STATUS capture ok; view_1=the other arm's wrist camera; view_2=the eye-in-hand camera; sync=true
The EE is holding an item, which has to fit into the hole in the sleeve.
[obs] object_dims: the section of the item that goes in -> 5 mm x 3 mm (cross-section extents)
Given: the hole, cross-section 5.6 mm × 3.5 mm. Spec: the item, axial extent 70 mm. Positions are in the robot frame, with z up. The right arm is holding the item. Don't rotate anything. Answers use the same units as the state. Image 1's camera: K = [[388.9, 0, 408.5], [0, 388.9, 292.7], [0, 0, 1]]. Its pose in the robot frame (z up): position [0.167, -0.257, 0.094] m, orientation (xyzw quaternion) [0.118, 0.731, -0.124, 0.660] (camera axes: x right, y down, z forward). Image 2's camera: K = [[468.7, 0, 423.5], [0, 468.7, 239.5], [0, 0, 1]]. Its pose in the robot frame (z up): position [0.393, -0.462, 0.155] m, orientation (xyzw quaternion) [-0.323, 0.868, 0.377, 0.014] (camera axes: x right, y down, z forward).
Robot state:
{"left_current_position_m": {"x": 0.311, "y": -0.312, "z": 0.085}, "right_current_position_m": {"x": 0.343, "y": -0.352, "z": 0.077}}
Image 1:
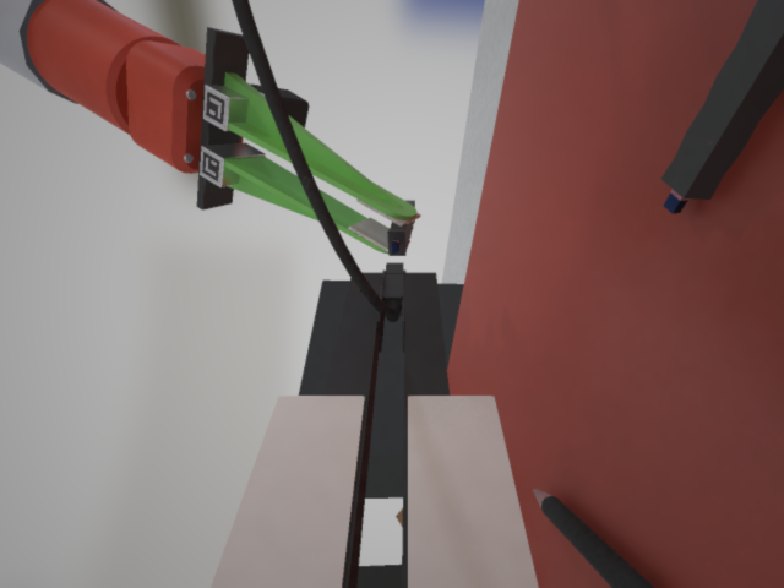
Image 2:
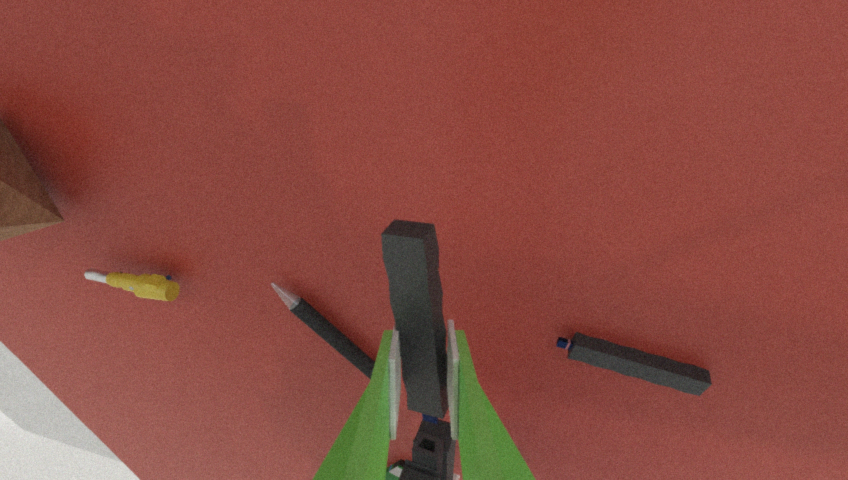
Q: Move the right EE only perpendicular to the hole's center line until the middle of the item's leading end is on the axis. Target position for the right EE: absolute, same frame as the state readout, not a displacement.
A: {"x": 0.344, "y": -0.351, "z": 0.076}

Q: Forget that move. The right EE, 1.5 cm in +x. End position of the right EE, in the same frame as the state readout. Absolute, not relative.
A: {"x": 0.358, "y": -0.352, "z": 0.077}
